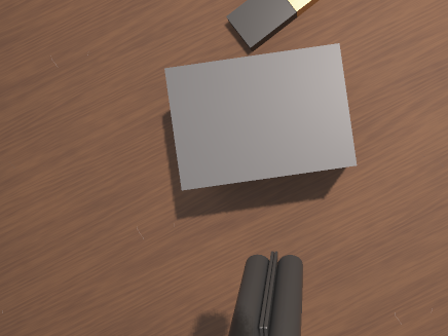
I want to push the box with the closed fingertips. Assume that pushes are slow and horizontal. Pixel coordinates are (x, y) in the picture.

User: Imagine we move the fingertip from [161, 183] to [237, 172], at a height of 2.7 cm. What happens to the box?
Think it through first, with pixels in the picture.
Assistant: In the picture, it goes mostly right.
The center of mass is at [267, 123].
The push's line passes below the center of mass.
Pushing right, below the center of mass, turns it counterclockwise.
Answer: It slides, and turns counterclockwise by about 15° (seen from above).
